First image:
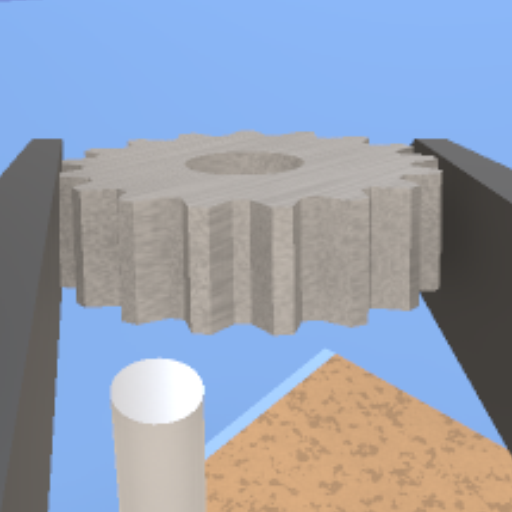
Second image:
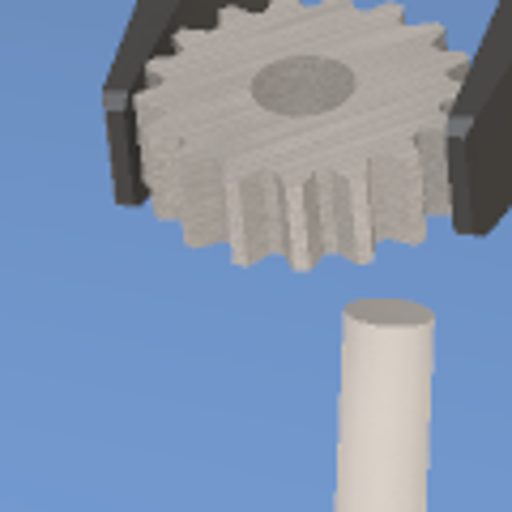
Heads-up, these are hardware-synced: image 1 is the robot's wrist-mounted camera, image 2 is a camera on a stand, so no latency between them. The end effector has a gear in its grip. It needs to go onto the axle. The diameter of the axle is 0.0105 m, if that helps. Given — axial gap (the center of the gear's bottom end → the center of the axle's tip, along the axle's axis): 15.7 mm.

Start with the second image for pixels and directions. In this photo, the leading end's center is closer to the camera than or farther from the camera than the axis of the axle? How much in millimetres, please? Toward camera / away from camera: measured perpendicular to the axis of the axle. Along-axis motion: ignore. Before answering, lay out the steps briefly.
The second image: leading end at (311, 168), axle at (389, 312)
The first image: leading end at (245, 270), axle at (156, 389)
Let g be the gap along the axis, d the offset away from the second image's camera, and s the offset to the right in the second image
s ≈ -9.7 mm
In the second image it looks 15.6 mm out along the axis: 0.95 g + 0.31 d = 15.6
In the first image it looks 11.8 mm out along the axis: 0.73 g - 0.66 d - 0.19 s = 11.8
Solving: g = 15.7 mm, d = 2.3 mm
Answer: farther, 2.3 mm
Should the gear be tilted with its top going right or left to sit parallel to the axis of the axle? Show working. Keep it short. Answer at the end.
Leading end at (311, 168)
10 mm back along its center line: (304, 96)
If it were straight, that would be at (315, 84)
The difference has a component of 9.9 px left
At about 8.64 px/mm, that's 9.9 / 8.64 = 1.1 mm
Its top leans asin(1.1 / 10) = 6° that way, so its leading end points right
Answer: right
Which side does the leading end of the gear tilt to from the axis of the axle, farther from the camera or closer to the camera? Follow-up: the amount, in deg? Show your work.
If it were straight, the gear would be seen about 74° from end-on
It's seen about 55° from end-on
Its top leans 74 - 55 = 19° closer to the camera, so its leading end points farther from the camera
Answer: farther, 19°
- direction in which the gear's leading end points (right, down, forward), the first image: [0.04, 0.98, 0.18]
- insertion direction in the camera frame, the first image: [0.07, 0.86, 0.51]
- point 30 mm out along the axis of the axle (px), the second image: (400, 58)
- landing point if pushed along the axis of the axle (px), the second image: (305, 300)
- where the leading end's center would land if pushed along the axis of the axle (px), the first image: (245, 382)
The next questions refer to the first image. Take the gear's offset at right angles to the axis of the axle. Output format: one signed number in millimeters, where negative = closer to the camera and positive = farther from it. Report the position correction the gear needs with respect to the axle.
-1.2
